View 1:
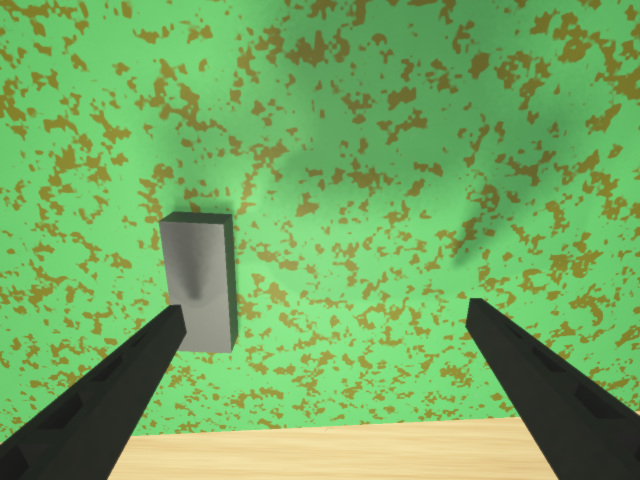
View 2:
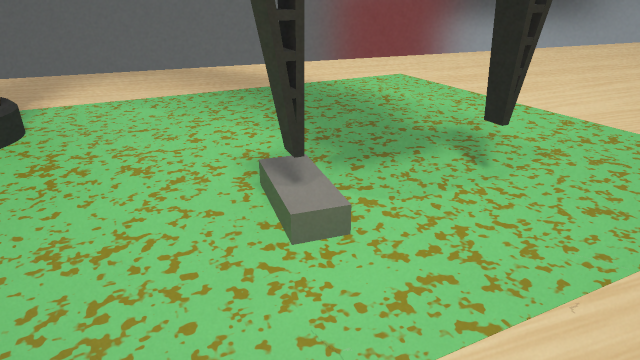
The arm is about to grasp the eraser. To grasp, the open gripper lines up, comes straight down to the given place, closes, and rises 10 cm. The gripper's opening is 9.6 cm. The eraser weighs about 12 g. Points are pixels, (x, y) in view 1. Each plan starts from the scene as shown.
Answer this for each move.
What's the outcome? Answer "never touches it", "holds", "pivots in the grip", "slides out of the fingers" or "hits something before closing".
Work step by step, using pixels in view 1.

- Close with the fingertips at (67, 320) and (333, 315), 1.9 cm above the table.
Way in: clear.
Between the pads: nothing. They close 0.7 cm short of it.
Answer: never touches it

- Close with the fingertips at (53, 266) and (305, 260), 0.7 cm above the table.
Way in: clear.
The fingers overlap it by 0.6 cm from their tips.
Width at the pads: 2.2 cm
Once gripped, the pads press on it head-on.
Weight: about 12 g
Center of mass: (203, 285), 1.0 cm horizontally from the middle of where it's gripped
The pads can hold that.
Answer: holds

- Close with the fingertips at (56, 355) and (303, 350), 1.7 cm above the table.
Way in: clear.
Between the pads: nothing. They close 0.5 cm short of it.
Answer: never touches it

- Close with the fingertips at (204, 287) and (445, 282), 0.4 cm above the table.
Way in: a finger hits the eraser at (184, 285).
Answer: hits something before closing
